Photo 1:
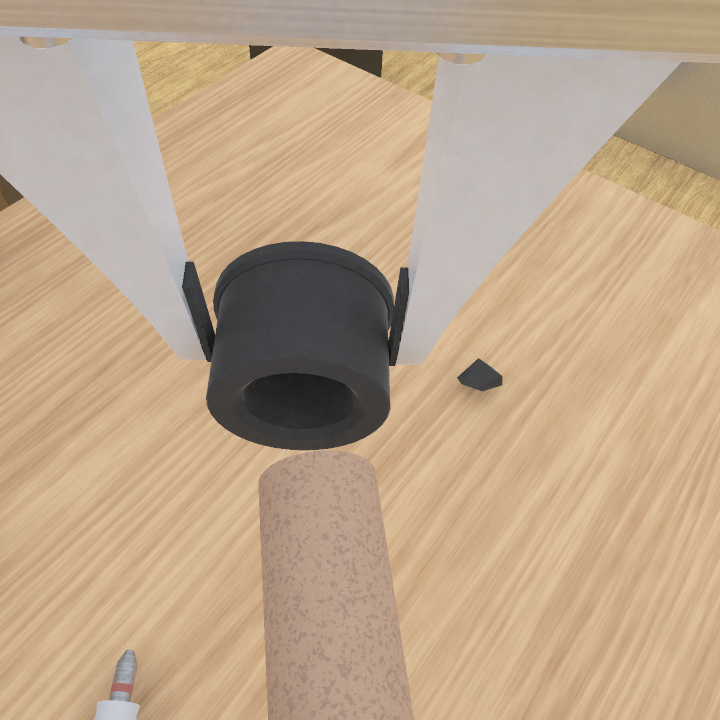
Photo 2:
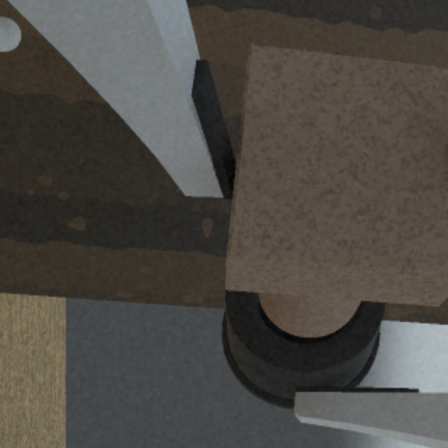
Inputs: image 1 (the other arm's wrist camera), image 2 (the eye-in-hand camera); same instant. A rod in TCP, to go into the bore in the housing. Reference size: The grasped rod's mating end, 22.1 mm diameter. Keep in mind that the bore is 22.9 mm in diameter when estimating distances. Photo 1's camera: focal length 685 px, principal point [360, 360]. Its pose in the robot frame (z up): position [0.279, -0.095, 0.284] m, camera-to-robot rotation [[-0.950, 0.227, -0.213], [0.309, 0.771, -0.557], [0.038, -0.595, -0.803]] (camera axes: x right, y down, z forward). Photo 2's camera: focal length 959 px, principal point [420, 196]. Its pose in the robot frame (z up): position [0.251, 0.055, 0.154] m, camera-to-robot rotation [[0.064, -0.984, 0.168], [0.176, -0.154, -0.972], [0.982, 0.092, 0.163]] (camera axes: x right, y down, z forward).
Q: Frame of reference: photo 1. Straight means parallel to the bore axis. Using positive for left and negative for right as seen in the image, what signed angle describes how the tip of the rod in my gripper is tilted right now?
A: 7°
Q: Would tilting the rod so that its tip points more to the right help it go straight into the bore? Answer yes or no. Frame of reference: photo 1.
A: yes
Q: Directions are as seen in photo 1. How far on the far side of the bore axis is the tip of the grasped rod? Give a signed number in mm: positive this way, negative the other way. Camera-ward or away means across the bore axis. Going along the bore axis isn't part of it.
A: 0
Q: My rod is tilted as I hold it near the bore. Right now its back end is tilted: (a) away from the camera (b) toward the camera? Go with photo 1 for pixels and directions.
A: b
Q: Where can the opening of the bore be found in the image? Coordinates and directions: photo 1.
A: [298, 409]
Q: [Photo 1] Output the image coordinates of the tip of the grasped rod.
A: [317, 479]
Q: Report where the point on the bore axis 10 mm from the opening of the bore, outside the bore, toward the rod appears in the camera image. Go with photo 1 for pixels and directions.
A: [296, 454]
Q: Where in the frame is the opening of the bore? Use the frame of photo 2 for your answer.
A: [306, 293]
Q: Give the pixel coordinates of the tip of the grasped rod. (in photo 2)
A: [310, 286]
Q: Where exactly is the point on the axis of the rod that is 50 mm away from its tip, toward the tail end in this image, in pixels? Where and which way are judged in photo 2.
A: [336, 211]
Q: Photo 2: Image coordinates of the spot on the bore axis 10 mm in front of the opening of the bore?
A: [309, 277]
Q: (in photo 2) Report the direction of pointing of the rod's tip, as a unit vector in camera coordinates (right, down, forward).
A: [-0.19, 0.34, 0.92]
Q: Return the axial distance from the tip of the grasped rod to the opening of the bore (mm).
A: 15 mm
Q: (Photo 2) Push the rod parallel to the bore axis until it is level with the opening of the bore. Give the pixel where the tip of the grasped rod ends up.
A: [306, 311]
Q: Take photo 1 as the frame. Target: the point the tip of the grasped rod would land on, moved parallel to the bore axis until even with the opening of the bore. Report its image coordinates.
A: [320, 409]
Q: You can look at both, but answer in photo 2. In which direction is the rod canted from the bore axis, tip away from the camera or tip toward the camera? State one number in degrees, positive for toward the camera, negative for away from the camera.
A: -7
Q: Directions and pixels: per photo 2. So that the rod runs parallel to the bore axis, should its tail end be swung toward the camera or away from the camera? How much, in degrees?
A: away, 7 degrees
